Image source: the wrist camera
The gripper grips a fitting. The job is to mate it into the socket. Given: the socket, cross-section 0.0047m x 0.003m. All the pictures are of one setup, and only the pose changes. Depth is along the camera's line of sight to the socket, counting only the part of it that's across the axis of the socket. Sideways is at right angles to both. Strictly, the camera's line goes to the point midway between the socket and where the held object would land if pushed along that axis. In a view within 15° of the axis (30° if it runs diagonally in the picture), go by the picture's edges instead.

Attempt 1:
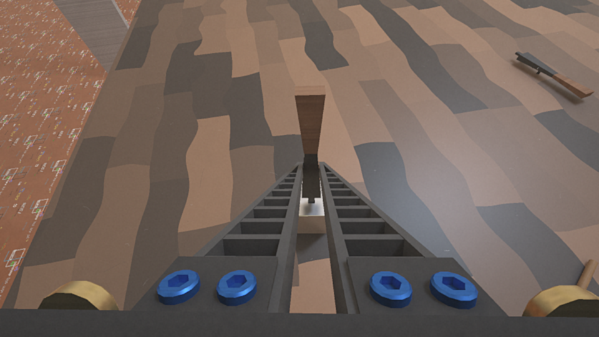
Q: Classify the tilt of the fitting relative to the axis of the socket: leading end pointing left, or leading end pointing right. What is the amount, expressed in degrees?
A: 0°

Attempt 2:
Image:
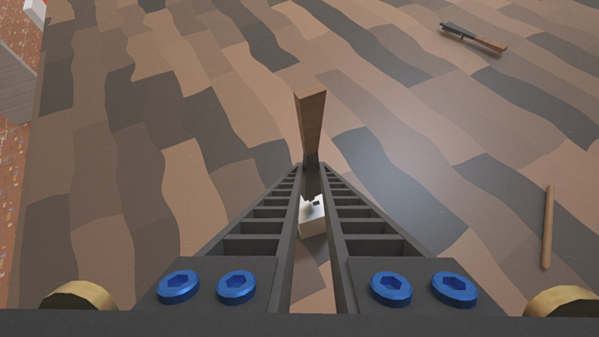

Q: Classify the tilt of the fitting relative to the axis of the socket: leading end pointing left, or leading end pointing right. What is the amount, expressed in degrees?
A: 0°

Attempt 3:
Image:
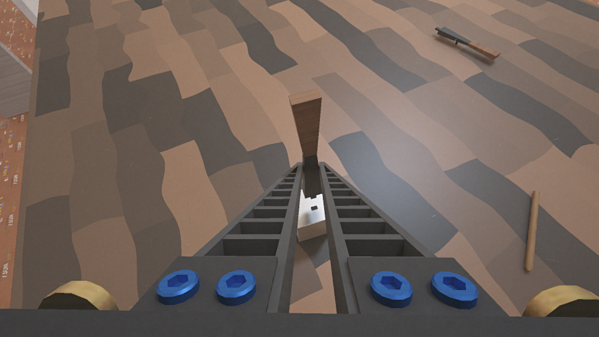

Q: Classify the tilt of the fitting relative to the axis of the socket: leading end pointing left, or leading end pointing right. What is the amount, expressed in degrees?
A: Right, 3°

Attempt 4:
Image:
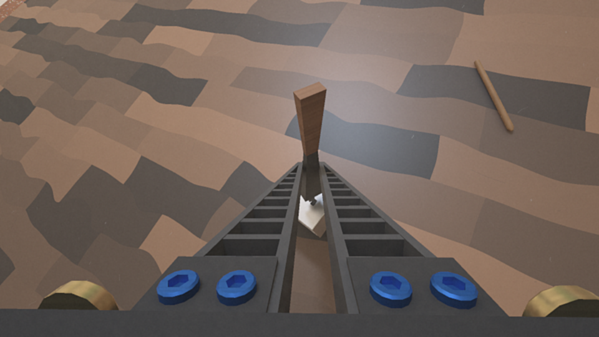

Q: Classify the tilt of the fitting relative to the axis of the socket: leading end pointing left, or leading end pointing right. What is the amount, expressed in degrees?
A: Left, 11°

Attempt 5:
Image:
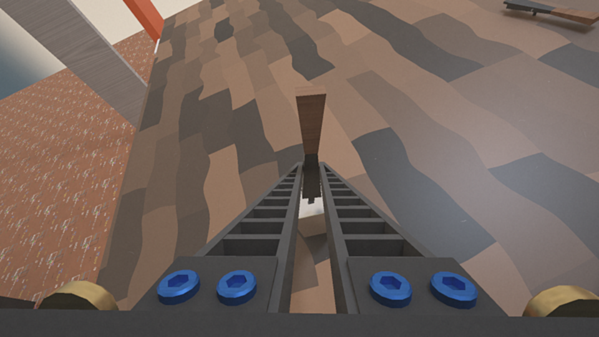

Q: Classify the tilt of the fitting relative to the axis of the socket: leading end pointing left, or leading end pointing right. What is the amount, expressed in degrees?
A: Left, 13°

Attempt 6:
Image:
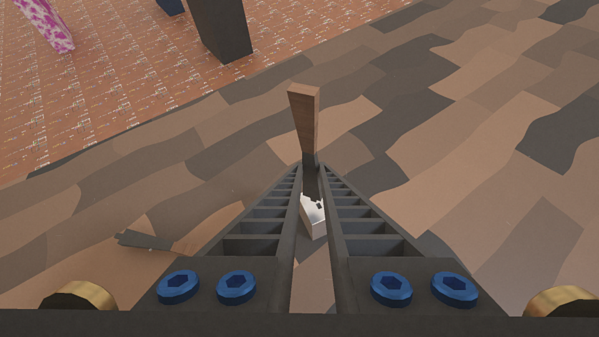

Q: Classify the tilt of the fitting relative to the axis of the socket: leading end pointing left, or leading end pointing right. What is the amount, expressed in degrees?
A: Right, 2°

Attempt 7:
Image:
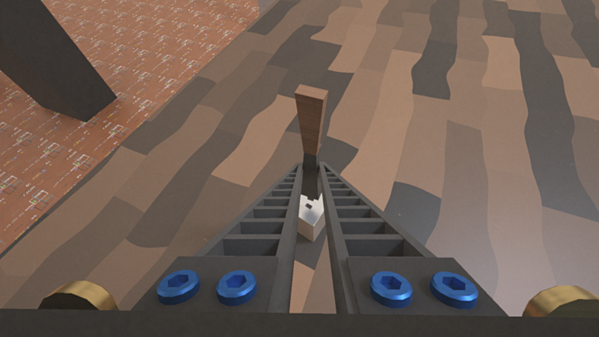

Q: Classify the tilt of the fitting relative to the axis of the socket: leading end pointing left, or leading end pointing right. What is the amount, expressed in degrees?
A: Left, 1°

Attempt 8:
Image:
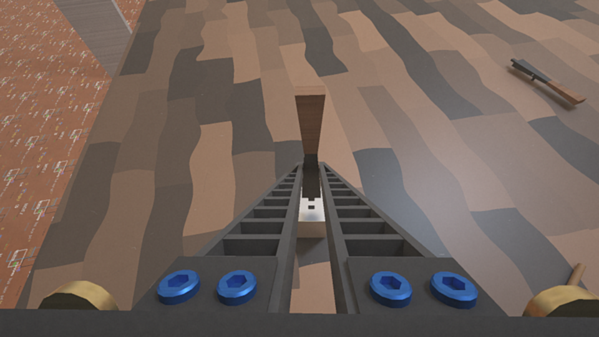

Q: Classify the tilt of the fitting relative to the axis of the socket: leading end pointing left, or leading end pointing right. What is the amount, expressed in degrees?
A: 0°
